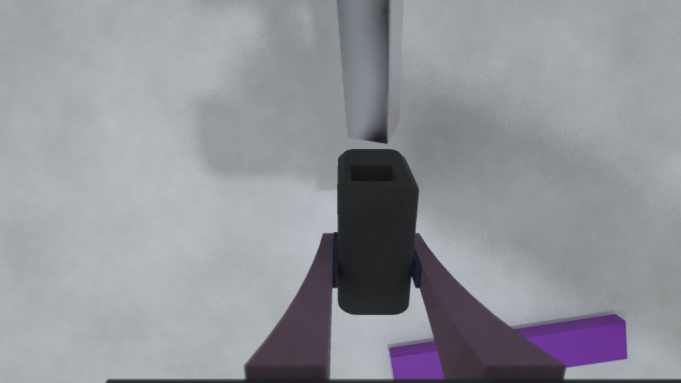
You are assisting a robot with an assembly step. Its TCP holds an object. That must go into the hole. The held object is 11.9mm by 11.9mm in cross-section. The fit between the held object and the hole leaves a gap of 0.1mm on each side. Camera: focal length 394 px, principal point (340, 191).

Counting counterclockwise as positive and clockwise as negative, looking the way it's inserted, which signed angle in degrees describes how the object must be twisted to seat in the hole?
21.3°

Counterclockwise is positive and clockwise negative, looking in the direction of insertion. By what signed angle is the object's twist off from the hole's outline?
-21.3°

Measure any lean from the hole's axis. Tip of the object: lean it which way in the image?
Left

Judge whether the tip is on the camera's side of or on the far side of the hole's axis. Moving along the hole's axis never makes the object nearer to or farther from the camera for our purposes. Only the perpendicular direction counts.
Far side

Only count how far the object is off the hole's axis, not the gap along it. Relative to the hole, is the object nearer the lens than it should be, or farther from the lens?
Farther

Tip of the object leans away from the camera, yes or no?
Yes

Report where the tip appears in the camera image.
(373, 129)

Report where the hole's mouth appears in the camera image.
(372, 172)

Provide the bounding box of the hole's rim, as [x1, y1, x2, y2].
[350, 164, 397, 181]

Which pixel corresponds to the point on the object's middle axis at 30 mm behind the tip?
(371, 19)

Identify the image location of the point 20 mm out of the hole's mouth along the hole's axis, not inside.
(375, 98)

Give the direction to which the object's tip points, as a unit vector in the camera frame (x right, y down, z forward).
[0.08, 0.71, 0.70]

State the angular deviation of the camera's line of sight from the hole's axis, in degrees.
68.6 degrees

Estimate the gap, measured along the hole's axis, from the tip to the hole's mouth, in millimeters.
11 mm

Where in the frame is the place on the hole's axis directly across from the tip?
(374, 135)

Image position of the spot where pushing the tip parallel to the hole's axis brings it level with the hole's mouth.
(372, 165)
